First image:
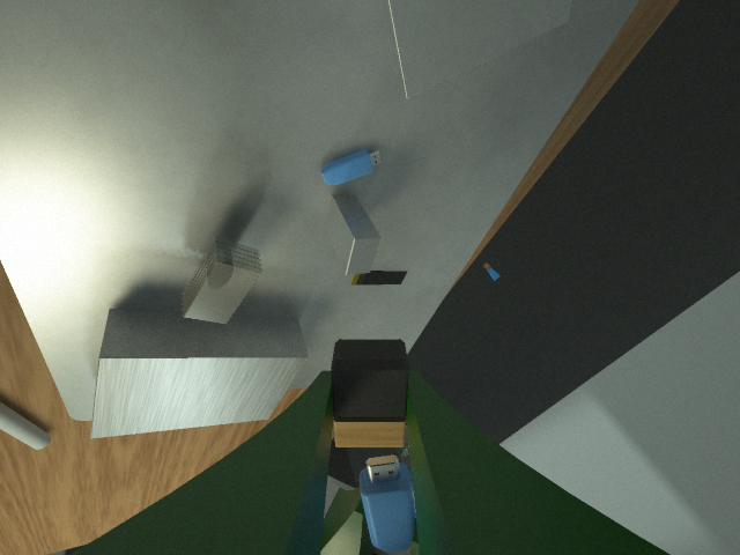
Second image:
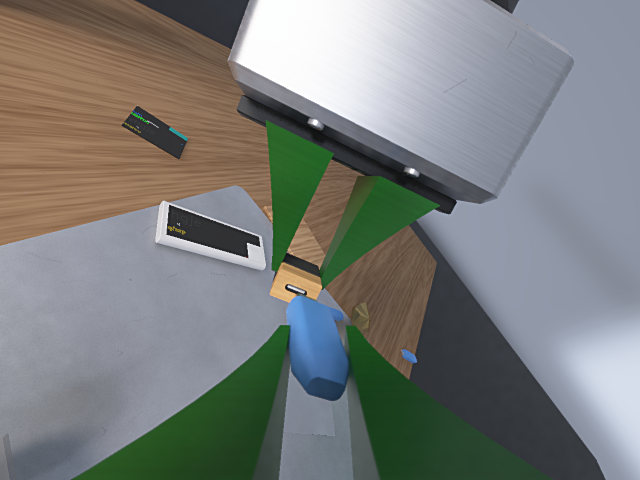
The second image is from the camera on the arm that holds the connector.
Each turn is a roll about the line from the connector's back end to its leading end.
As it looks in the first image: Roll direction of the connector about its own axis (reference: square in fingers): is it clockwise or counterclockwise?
counterclockwise
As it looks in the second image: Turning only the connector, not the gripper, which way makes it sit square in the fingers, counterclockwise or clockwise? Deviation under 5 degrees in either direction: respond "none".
counterclockwise
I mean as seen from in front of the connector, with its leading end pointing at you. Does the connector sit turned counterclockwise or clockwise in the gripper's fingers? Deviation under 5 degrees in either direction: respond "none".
counterclockwise
